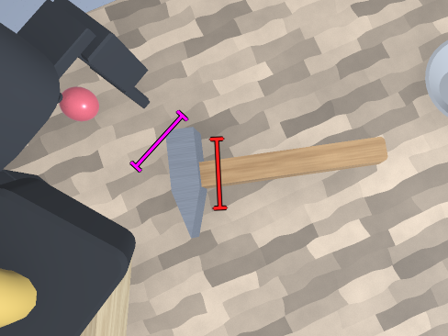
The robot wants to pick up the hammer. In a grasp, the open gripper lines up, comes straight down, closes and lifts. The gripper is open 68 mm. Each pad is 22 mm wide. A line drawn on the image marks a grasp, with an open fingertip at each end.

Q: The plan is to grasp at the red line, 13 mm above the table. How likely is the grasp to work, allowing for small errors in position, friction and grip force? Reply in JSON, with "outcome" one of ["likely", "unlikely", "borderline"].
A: {"outcome": "likely"}
